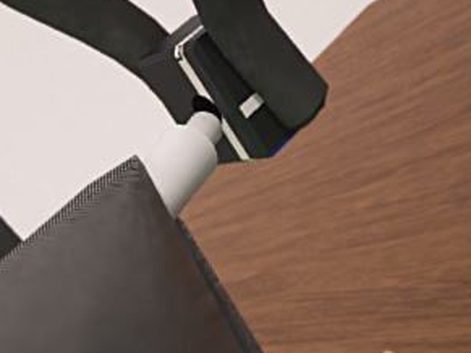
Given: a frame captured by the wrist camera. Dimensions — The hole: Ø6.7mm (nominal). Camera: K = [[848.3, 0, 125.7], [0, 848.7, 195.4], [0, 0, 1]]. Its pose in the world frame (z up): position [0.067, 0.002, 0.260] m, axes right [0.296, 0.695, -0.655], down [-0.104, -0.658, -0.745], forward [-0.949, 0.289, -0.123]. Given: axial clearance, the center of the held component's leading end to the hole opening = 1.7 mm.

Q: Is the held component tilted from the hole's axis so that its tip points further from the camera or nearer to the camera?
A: Further
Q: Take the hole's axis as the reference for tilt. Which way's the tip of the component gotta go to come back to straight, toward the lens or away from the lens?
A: Toward
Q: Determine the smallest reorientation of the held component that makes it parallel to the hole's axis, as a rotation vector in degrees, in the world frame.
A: [-6, -1, -18]
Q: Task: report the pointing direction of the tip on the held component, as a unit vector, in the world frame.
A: [-0.42, 0.90, 0.06]
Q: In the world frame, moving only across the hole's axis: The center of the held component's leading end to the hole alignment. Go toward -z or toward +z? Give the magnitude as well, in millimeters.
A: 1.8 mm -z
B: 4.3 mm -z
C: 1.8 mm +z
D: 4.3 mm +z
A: C
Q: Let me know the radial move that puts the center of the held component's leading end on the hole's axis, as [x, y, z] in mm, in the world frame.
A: [0.1, 0.1, 1.8]
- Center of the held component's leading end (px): (206, 126)
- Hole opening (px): (207, 111)
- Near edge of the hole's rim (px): (215, 104)
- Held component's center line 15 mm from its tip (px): (167, 179)
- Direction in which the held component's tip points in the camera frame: [0.46, -0.60, 0.65]
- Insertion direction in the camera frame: [0.68, -0.61, 0.40]
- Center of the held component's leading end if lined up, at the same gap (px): (200, 117)
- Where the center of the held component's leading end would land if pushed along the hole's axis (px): (213, 120)
